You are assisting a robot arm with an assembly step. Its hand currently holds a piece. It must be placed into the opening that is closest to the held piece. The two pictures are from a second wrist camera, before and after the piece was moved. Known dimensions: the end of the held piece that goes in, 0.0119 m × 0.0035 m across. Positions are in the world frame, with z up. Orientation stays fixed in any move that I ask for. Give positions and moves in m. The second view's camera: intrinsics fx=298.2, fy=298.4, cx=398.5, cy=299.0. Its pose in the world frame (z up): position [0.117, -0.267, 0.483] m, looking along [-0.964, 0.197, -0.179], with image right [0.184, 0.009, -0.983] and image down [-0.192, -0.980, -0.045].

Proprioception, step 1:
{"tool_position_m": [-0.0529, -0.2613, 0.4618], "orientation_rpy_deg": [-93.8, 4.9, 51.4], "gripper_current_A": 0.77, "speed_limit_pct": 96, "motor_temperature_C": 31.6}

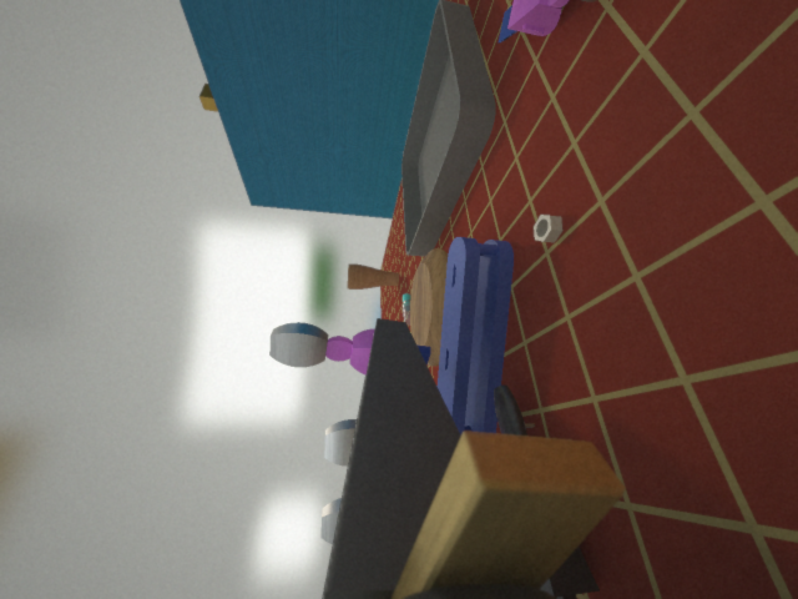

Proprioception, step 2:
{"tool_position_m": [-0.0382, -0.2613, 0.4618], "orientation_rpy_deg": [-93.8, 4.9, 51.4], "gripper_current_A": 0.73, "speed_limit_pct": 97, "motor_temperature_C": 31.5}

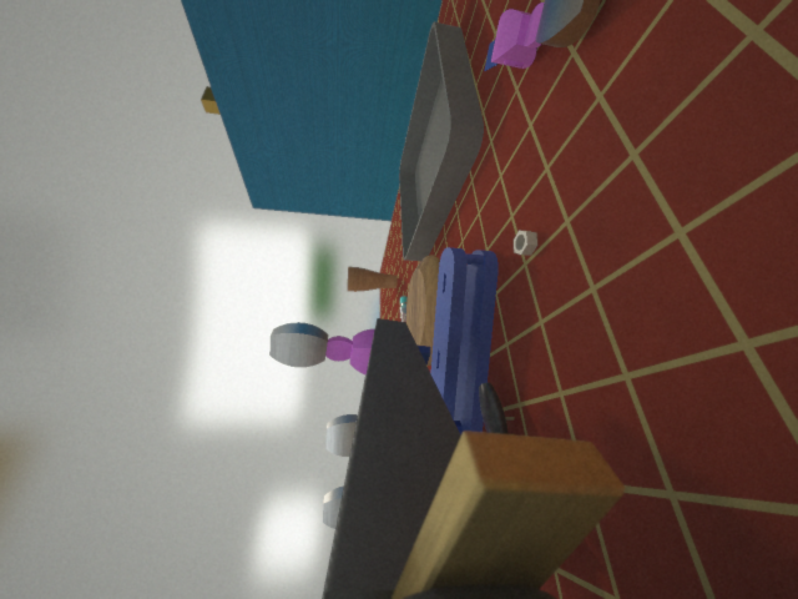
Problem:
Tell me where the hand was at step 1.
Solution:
[-0.0529, -0.2613, 0.4618]
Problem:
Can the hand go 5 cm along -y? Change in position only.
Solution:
[0.0000, -0.0500, 0.0000]
